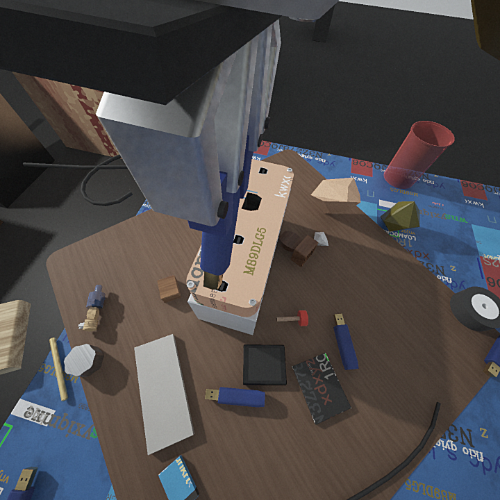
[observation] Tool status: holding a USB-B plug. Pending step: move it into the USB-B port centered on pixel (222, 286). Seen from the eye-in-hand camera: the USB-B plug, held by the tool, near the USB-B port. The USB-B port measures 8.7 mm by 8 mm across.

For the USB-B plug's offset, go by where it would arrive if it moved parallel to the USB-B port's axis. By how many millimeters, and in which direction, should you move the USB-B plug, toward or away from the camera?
21 mm away from the camera
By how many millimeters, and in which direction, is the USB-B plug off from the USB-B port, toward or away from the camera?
21 mm toward the camera
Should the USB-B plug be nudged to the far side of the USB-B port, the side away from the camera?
Yes
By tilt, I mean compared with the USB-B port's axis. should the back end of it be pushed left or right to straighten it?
left
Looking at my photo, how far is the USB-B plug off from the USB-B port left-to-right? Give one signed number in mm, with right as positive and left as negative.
-5 mm
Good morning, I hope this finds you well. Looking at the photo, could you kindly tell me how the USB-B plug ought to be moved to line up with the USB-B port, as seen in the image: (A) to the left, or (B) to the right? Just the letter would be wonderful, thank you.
B
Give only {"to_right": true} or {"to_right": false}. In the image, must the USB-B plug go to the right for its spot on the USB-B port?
{"to_right": true}
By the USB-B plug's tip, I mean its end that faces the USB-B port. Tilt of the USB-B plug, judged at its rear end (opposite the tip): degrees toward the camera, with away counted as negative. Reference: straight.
-23°
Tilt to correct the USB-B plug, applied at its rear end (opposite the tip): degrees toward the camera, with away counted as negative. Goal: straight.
23°
